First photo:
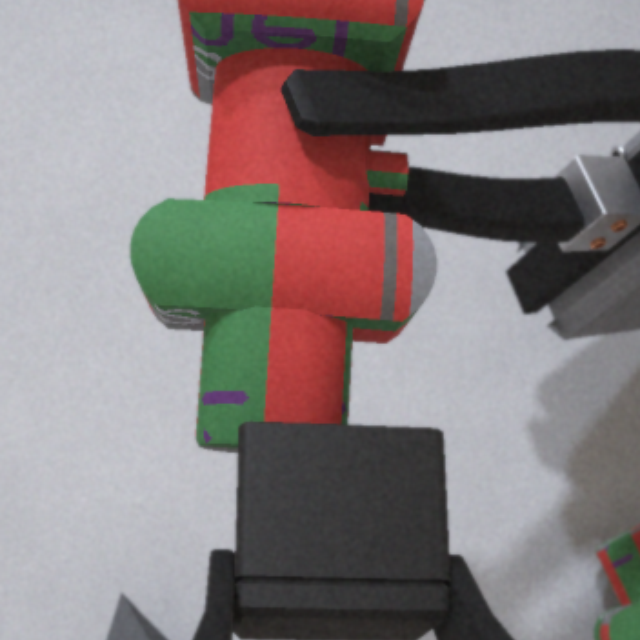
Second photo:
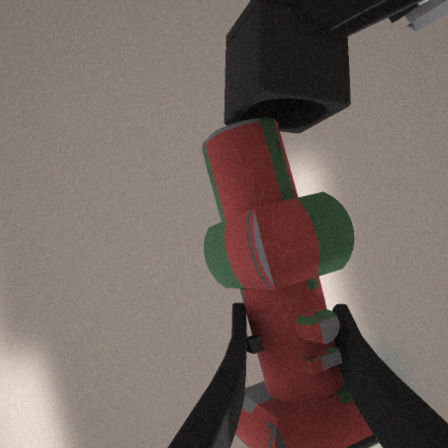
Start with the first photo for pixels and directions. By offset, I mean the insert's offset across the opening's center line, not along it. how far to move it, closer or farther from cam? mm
closer, 7.4 mm
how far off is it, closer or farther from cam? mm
farther, 7.4 mm
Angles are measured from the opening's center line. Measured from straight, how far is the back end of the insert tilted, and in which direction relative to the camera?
16°, toward the camera
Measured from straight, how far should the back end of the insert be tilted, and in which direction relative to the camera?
16°, away from the camera
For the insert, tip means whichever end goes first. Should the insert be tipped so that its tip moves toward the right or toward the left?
Its tip should move toward the right.
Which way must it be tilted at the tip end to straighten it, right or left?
right
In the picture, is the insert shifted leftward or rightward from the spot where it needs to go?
It's shifted leftward.
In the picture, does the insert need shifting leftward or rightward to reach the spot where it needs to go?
It needs shifting rightward.
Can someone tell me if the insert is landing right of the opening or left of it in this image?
It's landing left of it.
